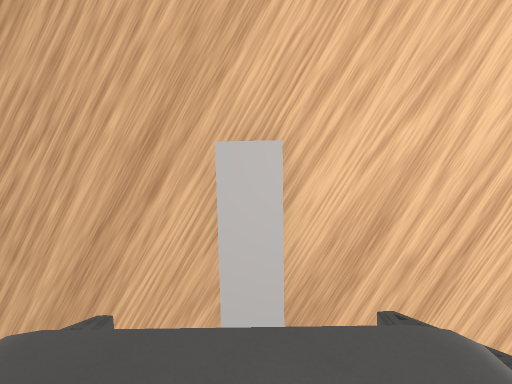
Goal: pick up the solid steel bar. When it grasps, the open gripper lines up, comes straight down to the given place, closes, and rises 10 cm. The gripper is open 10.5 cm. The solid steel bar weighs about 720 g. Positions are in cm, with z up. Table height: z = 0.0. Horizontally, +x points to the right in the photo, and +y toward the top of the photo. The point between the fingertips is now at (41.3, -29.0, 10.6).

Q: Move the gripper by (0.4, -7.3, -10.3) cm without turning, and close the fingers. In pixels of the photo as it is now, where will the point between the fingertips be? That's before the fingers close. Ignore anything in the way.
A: (259, 343)

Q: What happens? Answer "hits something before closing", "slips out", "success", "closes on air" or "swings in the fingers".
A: swings in the fingers

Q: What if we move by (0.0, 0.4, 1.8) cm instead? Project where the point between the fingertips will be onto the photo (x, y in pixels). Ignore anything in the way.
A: (240, 334)

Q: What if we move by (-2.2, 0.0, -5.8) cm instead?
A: (212, 268)
